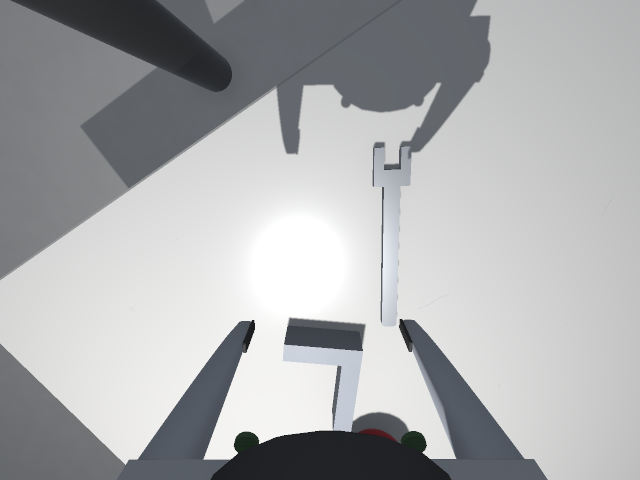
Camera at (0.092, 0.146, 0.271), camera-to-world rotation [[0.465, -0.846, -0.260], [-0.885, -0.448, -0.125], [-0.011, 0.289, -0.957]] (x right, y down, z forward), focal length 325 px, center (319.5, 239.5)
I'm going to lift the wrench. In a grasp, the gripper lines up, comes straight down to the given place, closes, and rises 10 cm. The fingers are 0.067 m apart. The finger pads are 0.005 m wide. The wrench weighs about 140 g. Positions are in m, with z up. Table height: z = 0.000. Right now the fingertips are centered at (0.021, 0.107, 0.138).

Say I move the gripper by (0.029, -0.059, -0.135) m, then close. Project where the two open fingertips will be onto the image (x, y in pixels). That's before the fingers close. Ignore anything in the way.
(362, 243) and (440, 242)

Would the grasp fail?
No.

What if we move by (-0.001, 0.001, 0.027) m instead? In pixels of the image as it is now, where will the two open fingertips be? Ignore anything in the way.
(235, 363) and (409, 362)

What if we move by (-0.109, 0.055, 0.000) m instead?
(76, 440) and (201, 440)
